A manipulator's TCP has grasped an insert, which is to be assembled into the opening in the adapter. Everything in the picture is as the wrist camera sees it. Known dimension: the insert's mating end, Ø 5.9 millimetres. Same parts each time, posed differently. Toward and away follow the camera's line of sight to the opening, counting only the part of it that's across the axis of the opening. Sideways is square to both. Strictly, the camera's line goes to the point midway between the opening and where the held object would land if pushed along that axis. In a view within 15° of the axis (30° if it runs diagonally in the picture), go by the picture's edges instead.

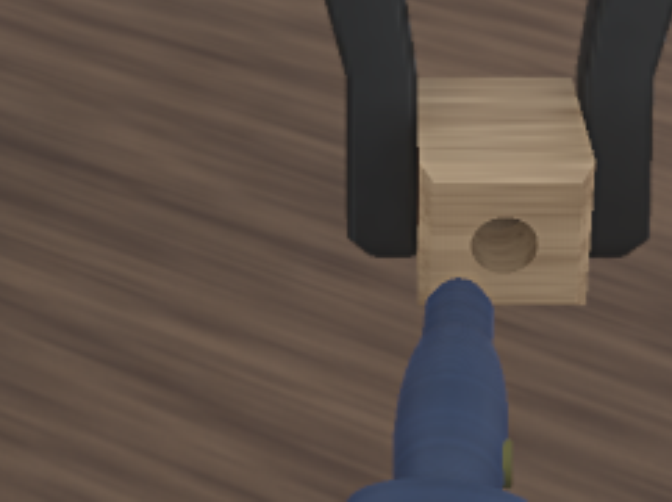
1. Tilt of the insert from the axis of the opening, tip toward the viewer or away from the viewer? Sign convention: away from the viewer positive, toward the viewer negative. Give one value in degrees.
1

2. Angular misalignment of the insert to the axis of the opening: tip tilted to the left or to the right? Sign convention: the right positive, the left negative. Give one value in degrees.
6

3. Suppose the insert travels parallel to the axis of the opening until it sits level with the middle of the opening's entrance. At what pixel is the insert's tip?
[456, 247]

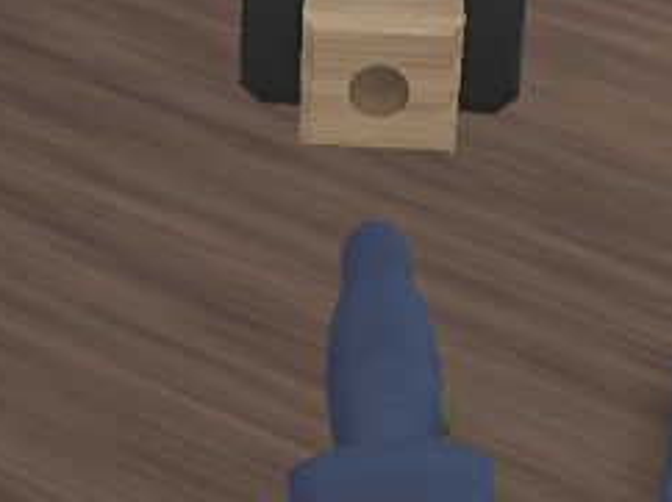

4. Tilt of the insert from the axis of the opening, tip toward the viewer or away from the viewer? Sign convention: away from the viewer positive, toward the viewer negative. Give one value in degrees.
-3

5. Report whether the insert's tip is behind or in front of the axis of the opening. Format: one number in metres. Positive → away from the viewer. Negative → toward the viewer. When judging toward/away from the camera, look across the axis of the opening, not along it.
0.0018

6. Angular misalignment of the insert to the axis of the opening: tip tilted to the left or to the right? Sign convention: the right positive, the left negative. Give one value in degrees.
-4

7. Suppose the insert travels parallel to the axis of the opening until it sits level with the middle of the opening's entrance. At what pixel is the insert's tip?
[378, 107]

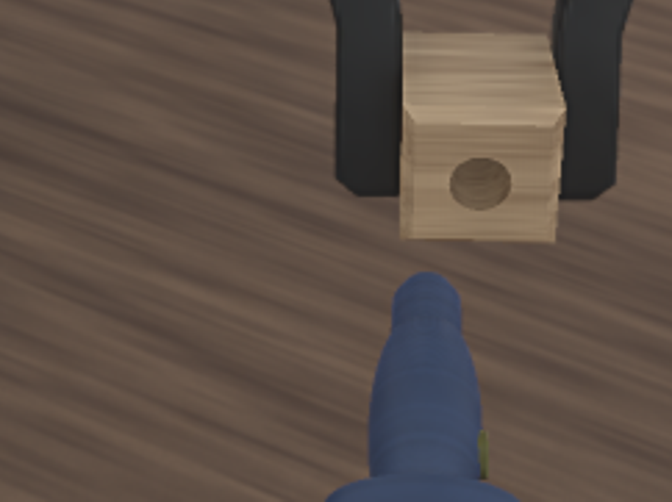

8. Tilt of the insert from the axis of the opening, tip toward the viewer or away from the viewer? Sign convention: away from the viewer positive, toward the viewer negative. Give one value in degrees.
0

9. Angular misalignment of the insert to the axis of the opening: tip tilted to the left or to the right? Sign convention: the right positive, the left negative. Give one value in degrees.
2

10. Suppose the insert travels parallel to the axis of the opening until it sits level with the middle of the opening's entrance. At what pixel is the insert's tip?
[423, 184]

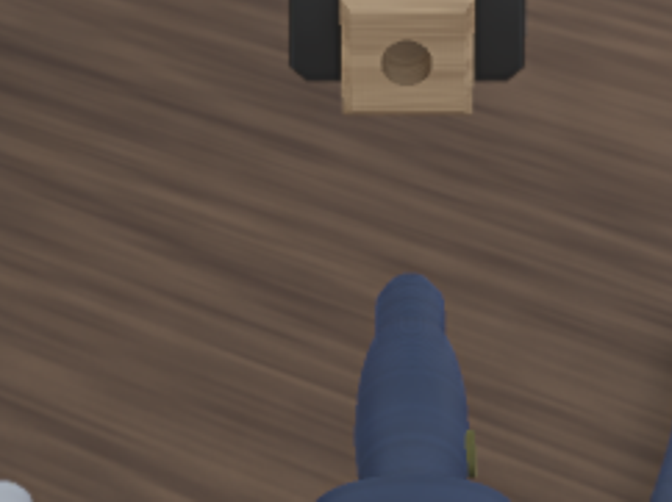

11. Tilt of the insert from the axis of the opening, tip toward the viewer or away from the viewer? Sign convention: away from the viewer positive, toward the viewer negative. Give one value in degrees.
0

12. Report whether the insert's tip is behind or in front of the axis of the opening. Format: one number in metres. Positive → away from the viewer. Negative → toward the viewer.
0.0000

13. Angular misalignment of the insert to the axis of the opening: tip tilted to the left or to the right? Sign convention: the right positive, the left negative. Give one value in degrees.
0

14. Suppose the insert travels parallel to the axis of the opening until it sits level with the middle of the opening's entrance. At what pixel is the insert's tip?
[406, 63]

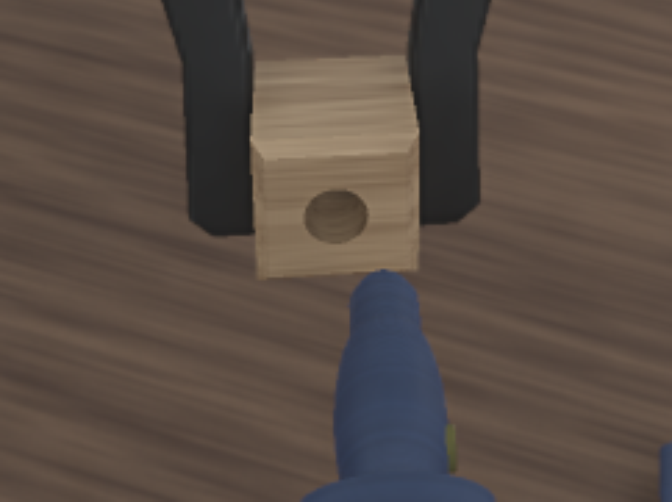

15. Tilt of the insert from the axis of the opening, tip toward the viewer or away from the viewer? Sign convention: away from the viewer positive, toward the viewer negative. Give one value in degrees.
0

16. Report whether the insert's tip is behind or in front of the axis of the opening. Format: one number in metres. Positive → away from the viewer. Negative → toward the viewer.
-0.0005

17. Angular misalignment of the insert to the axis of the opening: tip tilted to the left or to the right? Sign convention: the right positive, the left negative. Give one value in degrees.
2

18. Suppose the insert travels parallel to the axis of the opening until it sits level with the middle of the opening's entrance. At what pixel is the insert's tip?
[374, 208]

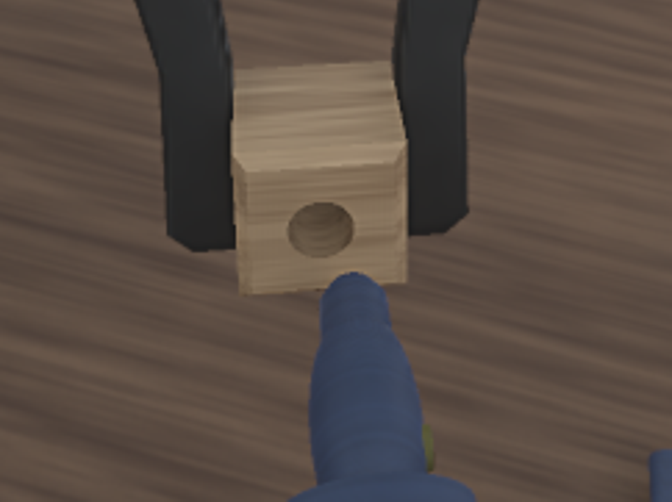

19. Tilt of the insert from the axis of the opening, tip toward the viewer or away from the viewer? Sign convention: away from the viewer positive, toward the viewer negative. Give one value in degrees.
0

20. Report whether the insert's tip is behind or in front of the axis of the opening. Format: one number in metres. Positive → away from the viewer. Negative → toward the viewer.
0.0008

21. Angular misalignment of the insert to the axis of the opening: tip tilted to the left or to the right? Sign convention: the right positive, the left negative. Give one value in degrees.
0

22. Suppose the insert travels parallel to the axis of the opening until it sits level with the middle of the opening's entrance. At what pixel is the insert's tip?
[345, 234]

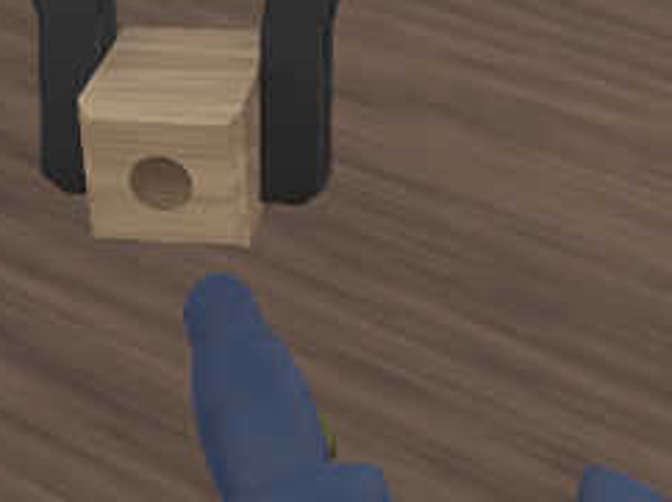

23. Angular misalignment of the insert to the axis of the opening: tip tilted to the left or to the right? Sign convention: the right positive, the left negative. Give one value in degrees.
-26

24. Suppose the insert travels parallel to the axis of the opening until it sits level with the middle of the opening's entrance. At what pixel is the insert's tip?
[249, 189]

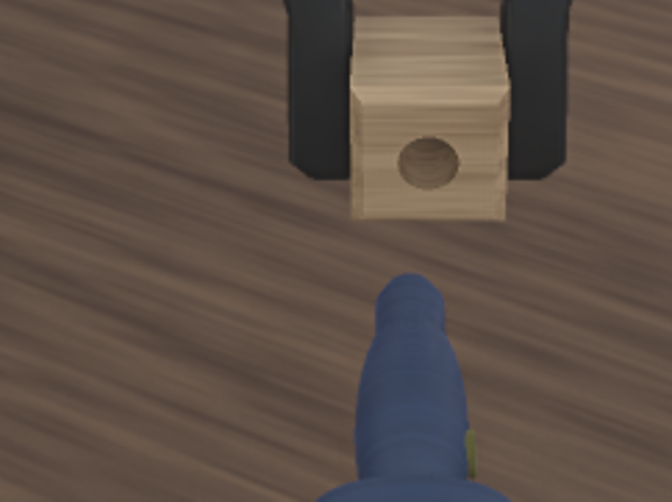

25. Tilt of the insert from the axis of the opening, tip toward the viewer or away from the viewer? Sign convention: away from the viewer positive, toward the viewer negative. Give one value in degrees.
0

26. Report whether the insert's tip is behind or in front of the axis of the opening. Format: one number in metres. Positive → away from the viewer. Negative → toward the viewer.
0.0011

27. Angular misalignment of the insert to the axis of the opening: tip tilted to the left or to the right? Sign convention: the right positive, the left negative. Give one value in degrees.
0

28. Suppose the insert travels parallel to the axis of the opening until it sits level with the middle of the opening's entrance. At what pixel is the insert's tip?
[408, 173]
